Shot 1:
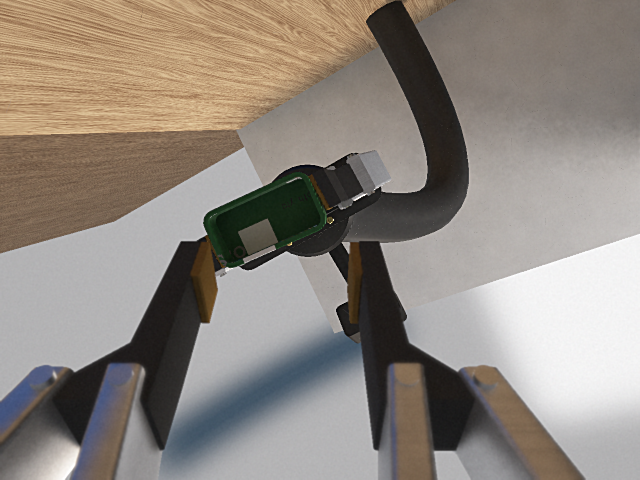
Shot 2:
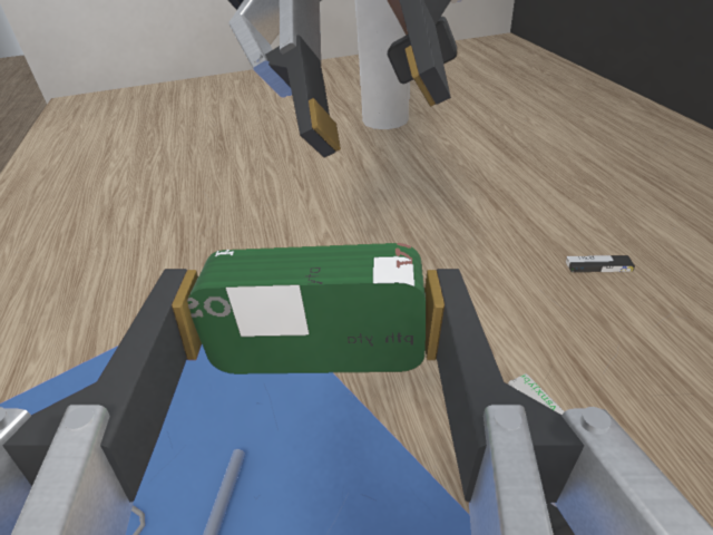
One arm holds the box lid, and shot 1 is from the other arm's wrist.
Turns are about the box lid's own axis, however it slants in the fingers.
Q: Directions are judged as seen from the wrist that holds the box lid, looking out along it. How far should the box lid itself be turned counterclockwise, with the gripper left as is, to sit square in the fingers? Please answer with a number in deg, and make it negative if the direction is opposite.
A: -5
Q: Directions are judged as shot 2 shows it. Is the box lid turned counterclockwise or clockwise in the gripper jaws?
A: Counterclockwise
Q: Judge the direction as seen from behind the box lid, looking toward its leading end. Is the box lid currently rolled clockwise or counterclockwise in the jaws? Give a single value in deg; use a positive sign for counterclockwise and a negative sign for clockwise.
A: 5
